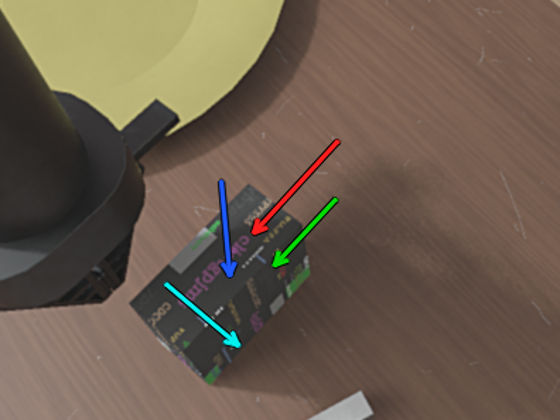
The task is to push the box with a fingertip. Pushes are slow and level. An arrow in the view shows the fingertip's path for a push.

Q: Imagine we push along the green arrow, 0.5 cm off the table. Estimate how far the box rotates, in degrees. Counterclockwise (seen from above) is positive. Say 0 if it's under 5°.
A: 0
